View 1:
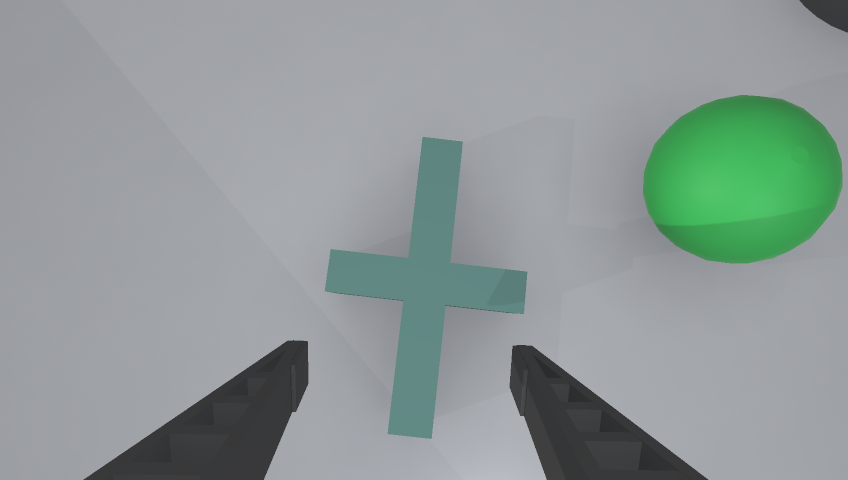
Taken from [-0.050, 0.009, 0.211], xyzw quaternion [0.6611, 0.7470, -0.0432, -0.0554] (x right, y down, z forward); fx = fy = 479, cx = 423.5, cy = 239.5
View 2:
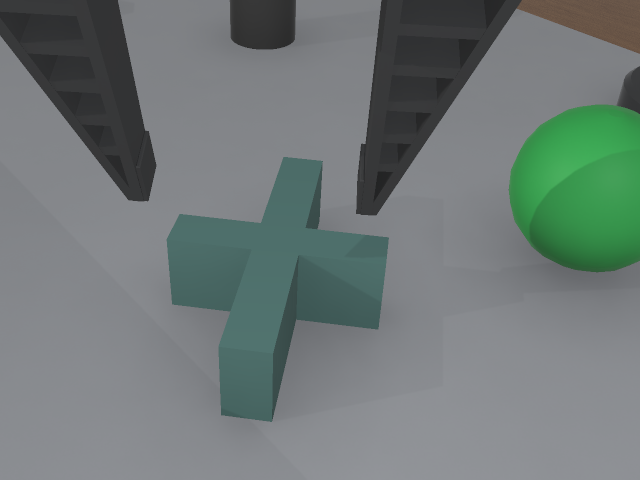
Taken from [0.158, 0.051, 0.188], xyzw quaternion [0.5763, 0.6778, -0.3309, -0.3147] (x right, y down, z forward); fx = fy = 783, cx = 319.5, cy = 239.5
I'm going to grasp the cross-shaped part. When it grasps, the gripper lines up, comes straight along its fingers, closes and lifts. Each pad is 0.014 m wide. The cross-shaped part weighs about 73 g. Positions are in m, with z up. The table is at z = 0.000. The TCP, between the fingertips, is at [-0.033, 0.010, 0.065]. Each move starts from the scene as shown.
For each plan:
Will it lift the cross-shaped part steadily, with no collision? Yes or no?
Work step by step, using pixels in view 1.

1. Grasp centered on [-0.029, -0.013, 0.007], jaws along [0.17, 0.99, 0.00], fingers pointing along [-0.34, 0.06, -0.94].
Open fingertips: [284, 330] and [422, 371]
Their height above the table: 0.007 m
Way in: a finger hits the cross-shaped part at [423, 423].
Answer: No

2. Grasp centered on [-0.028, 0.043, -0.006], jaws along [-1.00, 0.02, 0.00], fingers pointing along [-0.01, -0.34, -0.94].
Open fingertips: [474, 436] and [492, 298]
Their height above the table: -0.006 m
Way in: a finger hits the cross-shaped part at [524, 298].
Answer: No

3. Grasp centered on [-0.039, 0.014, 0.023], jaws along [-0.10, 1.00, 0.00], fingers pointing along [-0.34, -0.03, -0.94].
Open fingertips: [344, 334] and [499, 338]
Their height above the table: 0.023 m
Way in: clear.
The fingers overlap it by 0.009 m from their tips.
Width at the pads: 0.016 m
Once gripped, the pads press on it head-on.
Weight: about 73 g
Center of mass: [425, 283]
The pads can hold that.
Answer: Yes

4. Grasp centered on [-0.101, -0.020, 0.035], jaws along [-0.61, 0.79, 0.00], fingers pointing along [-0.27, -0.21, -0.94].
Open fingertips: [281, 201] and [420, 124]
Their height above the table: 0.035 m
Way in: clear.
Between the pads: nothing. They close 0.005 m short of it.
Answer: No

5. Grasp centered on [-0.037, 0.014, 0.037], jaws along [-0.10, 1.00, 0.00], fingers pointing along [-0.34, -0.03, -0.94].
Open fingertips: [338, 343] and [507, 347]
Their height above the table: 0.037 m
Way in: clear.
Between the pads: nothing. They close 0.006 m short of it.
Answer: No
